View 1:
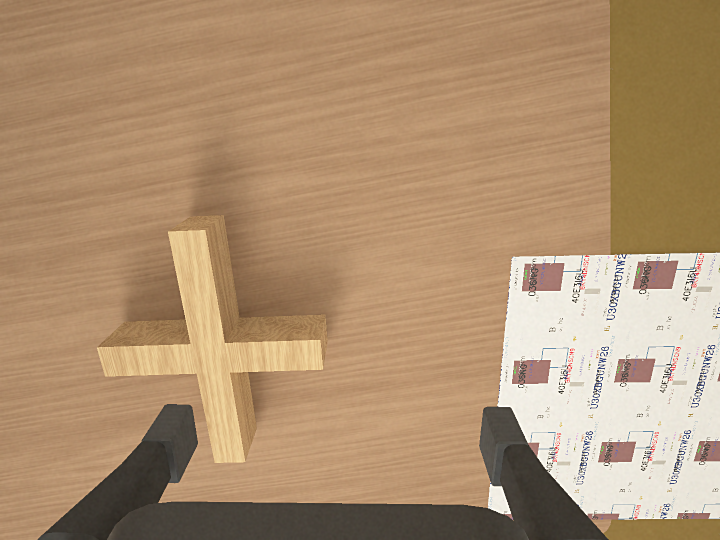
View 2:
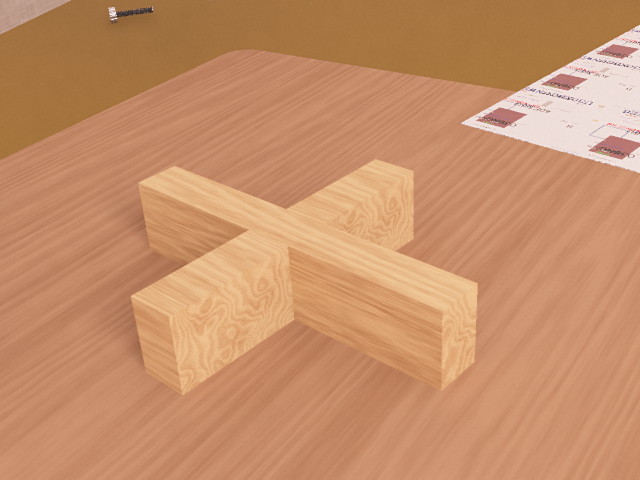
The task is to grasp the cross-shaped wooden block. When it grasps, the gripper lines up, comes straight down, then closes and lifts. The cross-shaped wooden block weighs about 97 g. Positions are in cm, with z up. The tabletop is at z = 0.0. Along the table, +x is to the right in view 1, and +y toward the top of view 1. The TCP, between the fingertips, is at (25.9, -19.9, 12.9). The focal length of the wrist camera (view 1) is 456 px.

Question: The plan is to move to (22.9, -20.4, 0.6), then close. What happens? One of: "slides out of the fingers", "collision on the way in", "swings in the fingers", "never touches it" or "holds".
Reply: collision on the way in

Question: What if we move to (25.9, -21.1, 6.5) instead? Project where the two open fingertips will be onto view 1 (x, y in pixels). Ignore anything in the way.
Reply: (245, 355) and (447, 357)

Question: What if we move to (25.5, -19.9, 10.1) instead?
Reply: (210, 378) and (454, 379)

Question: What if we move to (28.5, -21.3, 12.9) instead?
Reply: (273, 457) and (550, 460)

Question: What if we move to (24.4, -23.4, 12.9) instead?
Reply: (166, 500) and (430, 503)

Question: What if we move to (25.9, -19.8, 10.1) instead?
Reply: (220, 374) and (464, 376)

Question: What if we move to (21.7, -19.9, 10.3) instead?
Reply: (113, 379) and (357, 381)
